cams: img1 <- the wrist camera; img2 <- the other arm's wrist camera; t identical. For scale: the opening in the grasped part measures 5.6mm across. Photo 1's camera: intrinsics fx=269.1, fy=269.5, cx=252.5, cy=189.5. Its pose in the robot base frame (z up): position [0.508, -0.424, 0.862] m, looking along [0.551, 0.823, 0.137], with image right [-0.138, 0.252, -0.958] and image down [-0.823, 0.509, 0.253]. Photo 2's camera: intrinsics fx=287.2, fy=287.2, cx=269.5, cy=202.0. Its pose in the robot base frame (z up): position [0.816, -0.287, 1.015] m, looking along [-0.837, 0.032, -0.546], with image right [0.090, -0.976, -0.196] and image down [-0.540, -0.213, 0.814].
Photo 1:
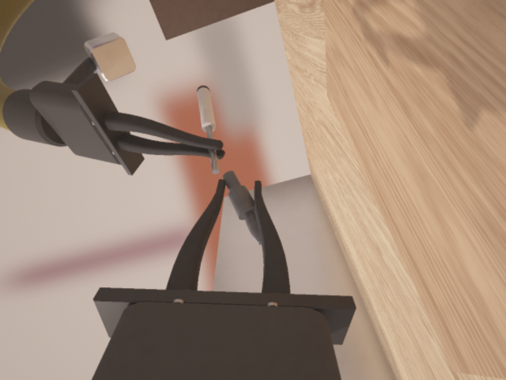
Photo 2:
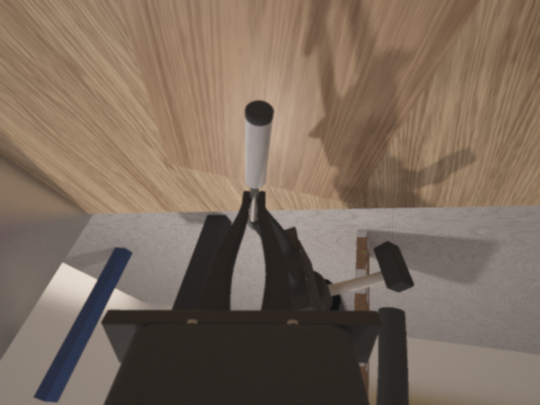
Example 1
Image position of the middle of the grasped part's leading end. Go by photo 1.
[228, 175]
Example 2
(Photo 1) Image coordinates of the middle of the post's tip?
[215, 171]
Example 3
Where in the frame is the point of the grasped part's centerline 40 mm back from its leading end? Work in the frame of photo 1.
[251, 219]
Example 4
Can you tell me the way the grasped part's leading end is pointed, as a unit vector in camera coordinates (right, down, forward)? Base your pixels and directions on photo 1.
[-0.43, -0.75, 0.50]
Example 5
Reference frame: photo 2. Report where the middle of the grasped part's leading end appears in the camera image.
[258, 213]
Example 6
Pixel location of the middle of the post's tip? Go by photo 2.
[252, 218]
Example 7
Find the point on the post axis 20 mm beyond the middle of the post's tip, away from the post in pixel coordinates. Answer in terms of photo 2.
[252, 229]
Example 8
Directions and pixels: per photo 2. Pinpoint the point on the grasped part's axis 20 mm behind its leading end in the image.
[256, 218]
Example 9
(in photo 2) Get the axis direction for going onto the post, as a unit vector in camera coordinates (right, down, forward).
[0.08, -0.49, -0.87]
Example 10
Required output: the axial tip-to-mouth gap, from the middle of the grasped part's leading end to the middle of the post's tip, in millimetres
8.7 mm
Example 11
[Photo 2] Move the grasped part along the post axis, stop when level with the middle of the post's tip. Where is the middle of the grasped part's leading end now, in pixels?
[259, 207]
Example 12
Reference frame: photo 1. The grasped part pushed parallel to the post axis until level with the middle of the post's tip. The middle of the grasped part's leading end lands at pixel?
[226, 166]
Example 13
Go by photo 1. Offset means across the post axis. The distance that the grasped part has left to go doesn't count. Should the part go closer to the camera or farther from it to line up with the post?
Farther
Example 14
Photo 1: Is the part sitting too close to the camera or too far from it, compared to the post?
Too close
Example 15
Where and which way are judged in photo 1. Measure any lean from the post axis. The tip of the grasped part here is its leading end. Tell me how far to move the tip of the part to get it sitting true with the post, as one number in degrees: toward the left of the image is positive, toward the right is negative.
-14.0°
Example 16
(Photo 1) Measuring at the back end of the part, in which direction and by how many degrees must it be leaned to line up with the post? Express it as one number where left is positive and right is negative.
+14.0°
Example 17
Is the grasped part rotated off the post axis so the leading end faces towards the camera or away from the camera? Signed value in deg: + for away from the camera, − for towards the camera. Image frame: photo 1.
-1.4
